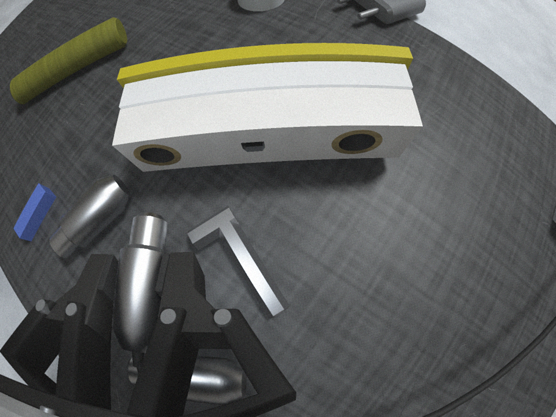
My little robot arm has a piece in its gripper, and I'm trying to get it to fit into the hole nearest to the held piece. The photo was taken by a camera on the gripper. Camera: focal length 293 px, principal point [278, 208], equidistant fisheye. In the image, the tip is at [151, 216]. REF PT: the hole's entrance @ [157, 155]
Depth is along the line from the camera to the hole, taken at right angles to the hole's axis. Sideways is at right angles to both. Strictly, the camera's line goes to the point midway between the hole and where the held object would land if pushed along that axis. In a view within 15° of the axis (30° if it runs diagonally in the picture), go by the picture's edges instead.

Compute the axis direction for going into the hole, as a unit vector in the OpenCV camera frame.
[-0.04, -0.96, 0.26]

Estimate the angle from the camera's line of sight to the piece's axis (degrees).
73°

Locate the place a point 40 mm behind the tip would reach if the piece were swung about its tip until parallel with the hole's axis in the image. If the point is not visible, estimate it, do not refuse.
[149, 328]

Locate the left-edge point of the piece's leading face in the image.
[139, 214]

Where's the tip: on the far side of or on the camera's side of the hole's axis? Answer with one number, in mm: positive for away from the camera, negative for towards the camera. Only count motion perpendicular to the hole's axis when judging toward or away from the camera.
0.0

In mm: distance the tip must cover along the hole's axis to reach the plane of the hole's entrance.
24.3 mm

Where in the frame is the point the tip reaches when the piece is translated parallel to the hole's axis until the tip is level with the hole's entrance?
[157, 155]

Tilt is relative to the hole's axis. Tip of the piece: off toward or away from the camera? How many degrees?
Away, 4°

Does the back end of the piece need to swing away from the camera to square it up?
Yes

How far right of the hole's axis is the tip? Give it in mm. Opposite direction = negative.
0.0

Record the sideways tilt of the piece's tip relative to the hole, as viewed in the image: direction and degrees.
Right, 5°

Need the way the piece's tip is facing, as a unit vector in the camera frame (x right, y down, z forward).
[0.02, -0.93, 0.36]
